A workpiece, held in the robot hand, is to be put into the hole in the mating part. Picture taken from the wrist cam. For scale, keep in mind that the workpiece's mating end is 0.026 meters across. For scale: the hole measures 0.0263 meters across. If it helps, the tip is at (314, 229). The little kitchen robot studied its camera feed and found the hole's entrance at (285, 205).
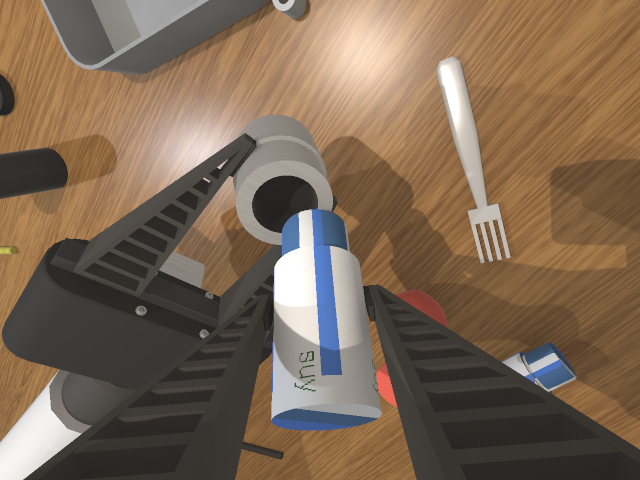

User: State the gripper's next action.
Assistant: Tilt the workpiece's back end 9 degrees to the right and 16 degrees nearer to the camera, pivoting on its tip. Shift the workpiece 8.9 mm to the left and 10.6 mm nearer to the camera. Then push it straight in.
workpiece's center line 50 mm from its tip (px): (322, 350)
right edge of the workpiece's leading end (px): (344, 226)
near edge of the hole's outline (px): (277, 176)
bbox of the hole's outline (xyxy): [252, 175, 318, 233]
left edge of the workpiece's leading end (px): (284, 233)
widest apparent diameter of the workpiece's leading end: 61 px
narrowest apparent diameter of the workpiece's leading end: 39 px
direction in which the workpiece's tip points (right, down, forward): [-0.06, -0.79, 0.61]
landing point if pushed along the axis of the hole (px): (312, 222)
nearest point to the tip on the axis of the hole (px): (287, 213)
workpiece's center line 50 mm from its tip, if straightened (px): (341, 322)
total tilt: 18 degrees
